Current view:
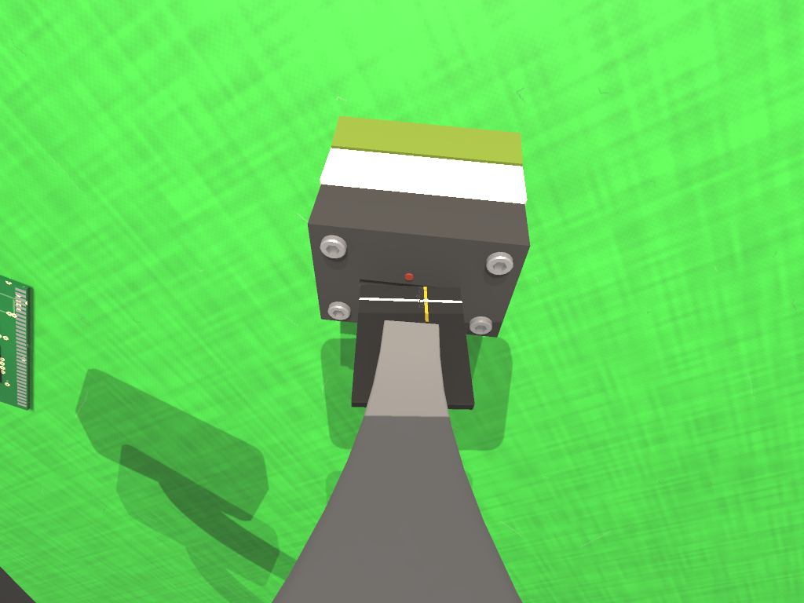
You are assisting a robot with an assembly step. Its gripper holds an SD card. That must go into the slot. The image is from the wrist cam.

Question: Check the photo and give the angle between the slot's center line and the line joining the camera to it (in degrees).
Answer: 48
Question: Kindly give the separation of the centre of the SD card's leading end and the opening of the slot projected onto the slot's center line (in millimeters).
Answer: 1.3
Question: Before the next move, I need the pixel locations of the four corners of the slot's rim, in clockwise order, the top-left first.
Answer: (358,279), (458,289), (457,296), (358,286)
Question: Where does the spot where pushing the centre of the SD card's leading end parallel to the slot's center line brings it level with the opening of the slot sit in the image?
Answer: (410,284)
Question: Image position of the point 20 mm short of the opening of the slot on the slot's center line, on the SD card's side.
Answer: (400,355)
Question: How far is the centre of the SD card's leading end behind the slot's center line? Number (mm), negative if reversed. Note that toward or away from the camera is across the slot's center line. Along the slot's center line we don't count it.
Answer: -1.2
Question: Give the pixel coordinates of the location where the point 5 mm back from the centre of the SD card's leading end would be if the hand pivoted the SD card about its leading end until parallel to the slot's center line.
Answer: (408,304)
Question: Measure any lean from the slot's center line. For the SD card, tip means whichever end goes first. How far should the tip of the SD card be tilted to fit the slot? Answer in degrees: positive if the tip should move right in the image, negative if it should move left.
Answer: +5°
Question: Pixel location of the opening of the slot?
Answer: (408,287)
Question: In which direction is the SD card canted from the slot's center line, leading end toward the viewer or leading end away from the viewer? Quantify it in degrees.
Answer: 3° away
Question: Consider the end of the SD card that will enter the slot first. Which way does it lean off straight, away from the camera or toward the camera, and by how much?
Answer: Away from the camera, 3°
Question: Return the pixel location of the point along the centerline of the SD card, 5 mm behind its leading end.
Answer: (410,303)
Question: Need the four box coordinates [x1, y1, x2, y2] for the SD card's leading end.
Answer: [360, 283, 460, 293]
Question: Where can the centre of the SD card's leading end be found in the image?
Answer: (410,288)
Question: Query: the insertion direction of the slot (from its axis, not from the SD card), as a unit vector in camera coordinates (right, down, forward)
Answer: [0.09, -0.76, 0.64]
